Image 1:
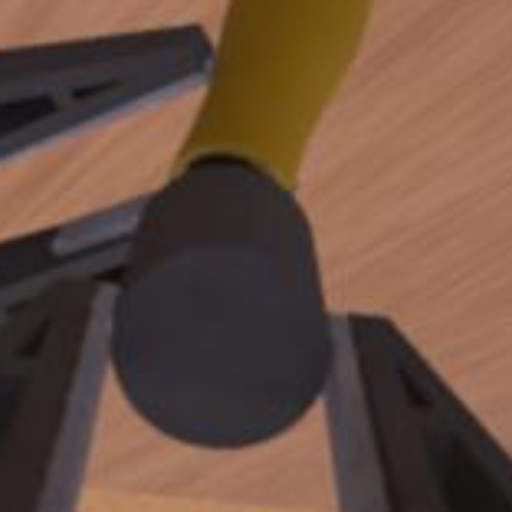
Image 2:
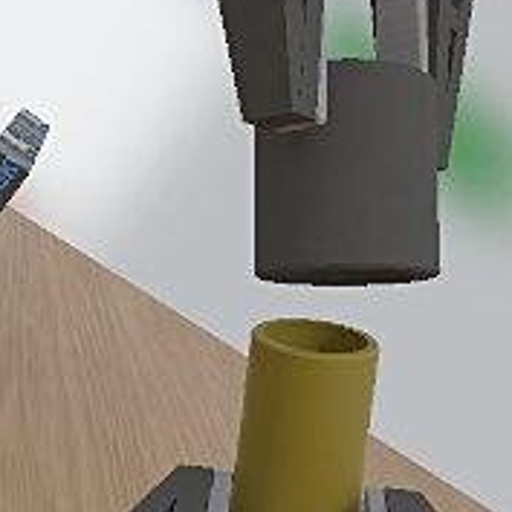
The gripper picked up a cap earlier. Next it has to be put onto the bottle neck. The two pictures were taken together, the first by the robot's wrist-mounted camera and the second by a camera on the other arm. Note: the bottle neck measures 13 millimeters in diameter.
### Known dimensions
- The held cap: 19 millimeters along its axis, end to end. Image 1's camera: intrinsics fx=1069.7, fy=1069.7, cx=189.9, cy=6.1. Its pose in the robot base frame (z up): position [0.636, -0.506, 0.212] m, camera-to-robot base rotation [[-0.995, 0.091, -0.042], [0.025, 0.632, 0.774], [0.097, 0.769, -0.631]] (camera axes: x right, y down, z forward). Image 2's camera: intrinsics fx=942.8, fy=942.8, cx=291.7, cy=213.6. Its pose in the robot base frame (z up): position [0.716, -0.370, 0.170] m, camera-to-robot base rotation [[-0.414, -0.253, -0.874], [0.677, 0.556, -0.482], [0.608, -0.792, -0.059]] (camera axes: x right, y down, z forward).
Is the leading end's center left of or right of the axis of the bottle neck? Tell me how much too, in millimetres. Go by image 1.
1.7 mm right
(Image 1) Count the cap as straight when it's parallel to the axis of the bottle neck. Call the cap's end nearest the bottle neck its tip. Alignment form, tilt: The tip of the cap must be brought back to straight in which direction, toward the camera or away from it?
The tip must be brought back 19° toward the camera.
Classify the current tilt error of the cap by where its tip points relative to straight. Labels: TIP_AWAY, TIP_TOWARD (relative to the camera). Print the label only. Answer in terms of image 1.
TIP_AWAY
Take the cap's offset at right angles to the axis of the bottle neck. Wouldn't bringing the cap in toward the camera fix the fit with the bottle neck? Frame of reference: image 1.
Yes
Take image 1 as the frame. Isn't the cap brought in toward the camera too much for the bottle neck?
No
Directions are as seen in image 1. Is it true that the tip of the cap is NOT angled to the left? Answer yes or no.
no
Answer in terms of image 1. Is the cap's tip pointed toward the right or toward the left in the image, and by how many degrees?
Toward the left, 8°
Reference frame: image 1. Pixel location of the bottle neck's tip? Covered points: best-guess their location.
(226, 195)
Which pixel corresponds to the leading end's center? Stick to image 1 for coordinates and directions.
(223, 250)
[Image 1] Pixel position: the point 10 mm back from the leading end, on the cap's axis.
(221, 297)
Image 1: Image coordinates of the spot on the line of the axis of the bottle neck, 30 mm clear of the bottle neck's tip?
(139, 415)
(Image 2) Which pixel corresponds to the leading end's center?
(346, 277)
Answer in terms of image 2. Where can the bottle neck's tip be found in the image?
(315, 336)
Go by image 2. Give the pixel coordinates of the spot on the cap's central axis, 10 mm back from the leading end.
(345, 178)
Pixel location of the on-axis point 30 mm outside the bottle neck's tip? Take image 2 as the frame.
(352, 32)
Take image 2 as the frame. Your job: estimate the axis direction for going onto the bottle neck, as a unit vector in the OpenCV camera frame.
[-0.11, 0.98, 0.16]
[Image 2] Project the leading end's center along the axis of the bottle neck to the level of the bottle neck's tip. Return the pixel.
(339, 338)
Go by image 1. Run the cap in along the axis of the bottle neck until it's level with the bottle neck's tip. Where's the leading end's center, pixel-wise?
(237, 212)
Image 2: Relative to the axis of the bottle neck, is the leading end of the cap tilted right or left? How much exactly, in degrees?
8° right
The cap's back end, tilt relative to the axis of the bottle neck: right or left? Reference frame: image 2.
left
